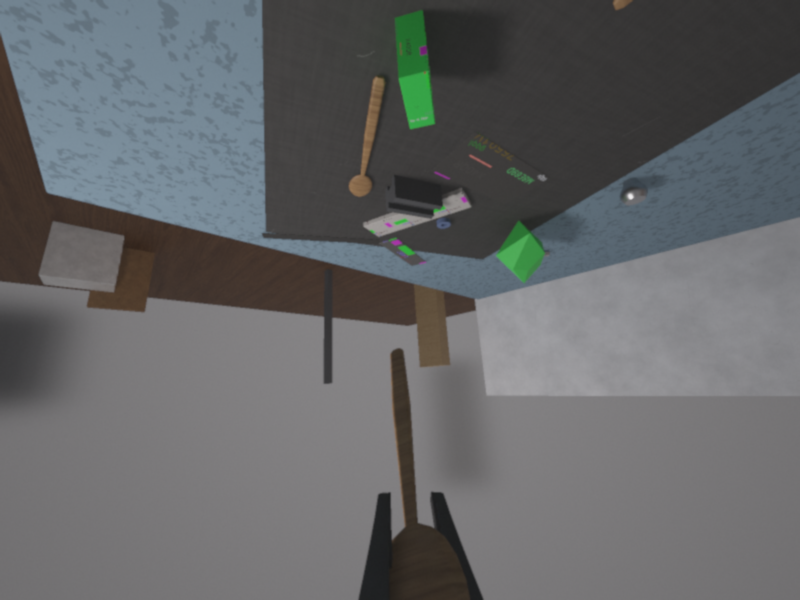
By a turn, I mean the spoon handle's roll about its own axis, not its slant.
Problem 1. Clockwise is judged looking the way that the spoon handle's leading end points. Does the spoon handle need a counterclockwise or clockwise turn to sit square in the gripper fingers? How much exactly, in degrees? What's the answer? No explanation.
25.6° clockwise
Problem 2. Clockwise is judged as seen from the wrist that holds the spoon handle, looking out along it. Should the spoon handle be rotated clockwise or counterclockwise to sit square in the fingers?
clockwise
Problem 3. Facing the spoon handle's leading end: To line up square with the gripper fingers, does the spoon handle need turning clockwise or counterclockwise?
counterclockwise
